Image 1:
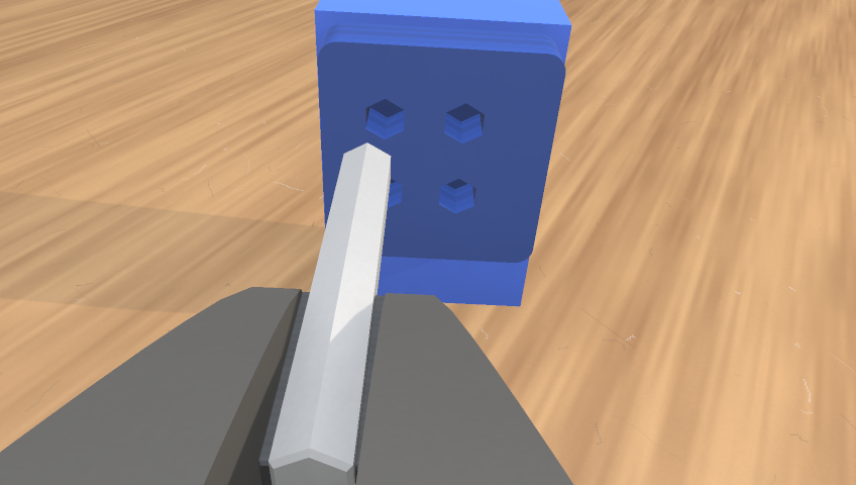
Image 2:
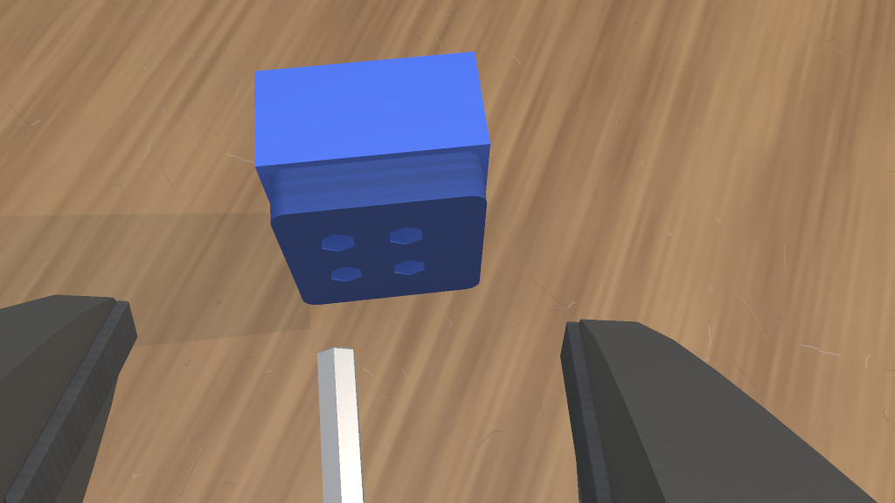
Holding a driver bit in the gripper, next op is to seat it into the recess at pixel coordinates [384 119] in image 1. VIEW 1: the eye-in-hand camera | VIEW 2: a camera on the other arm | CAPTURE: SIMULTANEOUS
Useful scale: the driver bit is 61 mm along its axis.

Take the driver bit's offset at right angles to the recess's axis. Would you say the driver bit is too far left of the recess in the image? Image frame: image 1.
Yes

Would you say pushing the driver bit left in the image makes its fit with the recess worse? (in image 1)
Yes

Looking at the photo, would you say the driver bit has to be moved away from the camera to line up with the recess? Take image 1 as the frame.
Yes

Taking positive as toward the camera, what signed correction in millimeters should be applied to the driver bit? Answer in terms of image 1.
-6 mm

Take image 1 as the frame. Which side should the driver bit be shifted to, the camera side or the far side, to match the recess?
The far side, 6 mm.
